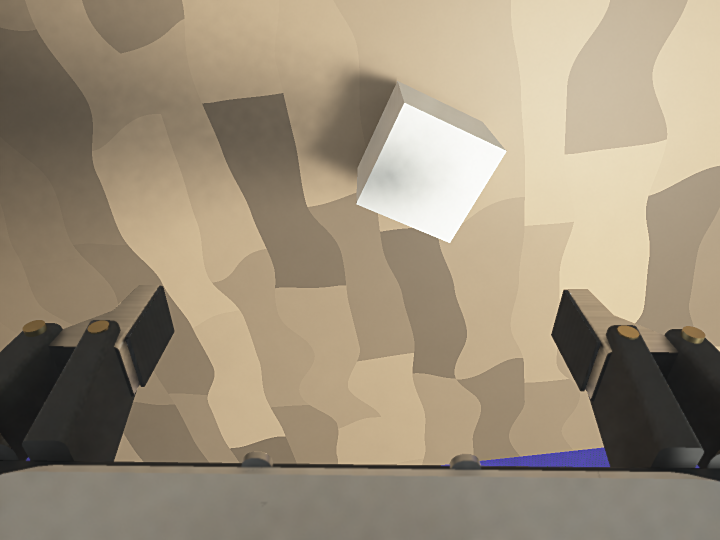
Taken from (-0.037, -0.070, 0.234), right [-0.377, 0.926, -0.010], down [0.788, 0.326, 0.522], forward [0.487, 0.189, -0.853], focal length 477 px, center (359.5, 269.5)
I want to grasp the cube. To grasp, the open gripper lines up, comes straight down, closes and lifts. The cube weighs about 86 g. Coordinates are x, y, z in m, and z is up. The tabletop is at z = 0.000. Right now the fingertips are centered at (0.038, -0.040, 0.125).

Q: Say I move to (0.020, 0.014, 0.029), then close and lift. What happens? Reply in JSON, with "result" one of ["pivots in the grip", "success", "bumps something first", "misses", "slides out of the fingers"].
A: {"result": "bumps something first"}
